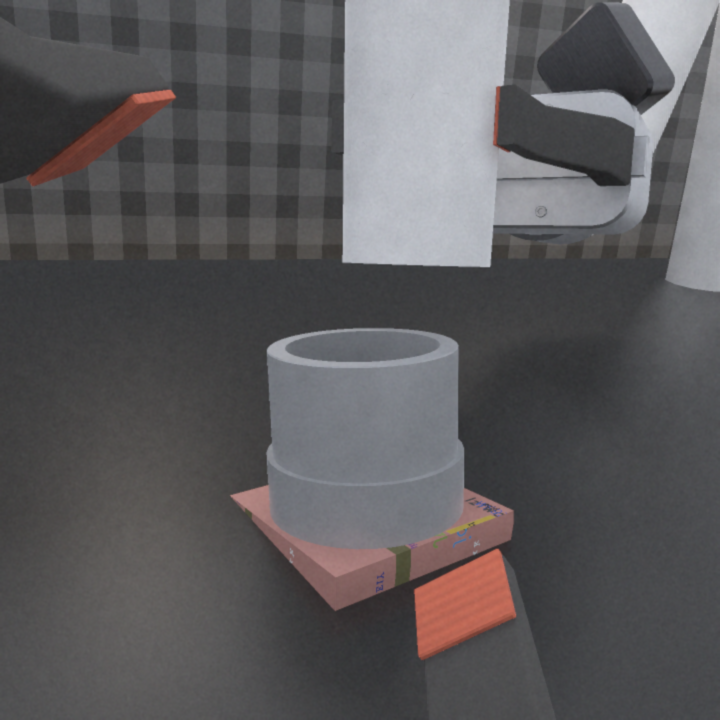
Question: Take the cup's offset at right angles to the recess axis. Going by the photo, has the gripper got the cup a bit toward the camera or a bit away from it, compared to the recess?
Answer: A bit away from the camera, 9 mm.
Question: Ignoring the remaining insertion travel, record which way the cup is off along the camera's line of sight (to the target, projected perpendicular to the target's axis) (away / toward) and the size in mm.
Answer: Away, 9 mm
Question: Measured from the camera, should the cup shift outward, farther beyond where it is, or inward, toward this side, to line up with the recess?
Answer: Inward
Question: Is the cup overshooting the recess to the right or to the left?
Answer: right
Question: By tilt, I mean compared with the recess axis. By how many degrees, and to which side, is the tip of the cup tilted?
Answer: 3.0° to the left
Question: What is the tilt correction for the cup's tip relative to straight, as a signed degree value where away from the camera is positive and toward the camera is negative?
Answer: +4.5°
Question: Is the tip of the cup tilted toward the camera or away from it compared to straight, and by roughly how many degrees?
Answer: Toward the camera, 4.5°
